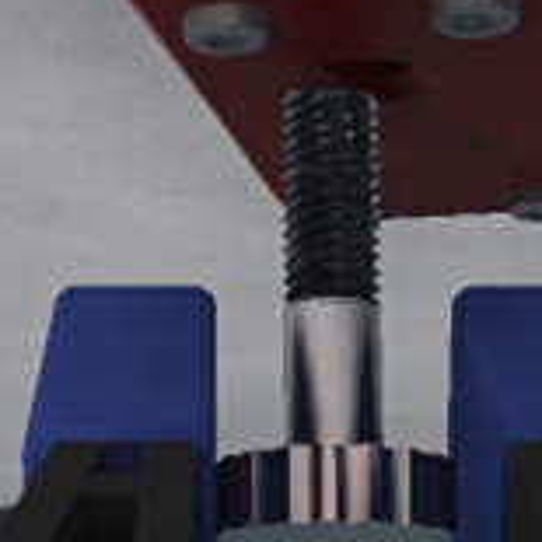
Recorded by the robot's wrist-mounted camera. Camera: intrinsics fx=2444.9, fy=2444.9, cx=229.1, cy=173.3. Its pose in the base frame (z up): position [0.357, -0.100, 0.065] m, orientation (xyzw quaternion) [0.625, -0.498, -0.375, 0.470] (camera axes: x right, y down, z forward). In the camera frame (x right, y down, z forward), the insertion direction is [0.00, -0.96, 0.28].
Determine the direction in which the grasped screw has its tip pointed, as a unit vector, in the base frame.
[0.00, 0.00, -1.00]

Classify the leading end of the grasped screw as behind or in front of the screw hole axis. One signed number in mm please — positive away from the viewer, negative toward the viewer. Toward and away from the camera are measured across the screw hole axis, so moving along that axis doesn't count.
-1.6

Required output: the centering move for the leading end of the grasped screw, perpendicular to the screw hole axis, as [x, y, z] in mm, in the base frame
[-0.9, -2.6, 0.0]

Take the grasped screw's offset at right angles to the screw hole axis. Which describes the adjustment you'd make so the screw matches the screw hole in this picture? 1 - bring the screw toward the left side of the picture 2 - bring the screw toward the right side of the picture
2

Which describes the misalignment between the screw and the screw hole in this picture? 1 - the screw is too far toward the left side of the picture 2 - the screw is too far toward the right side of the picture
1

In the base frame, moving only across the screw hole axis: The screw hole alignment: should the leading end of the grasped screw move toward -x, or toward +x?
-x
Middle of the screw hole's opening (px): [366, 81]
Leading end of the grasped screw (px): [329, 98]
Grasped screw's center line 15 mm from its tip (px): [332, 339]
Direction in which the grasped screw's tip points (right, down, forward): [0.00, -0.96, 0.28]
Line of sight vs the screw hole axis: 72°
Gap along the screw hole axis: 1.5 mm
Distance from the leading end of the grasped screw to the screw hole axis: 2.7 mm
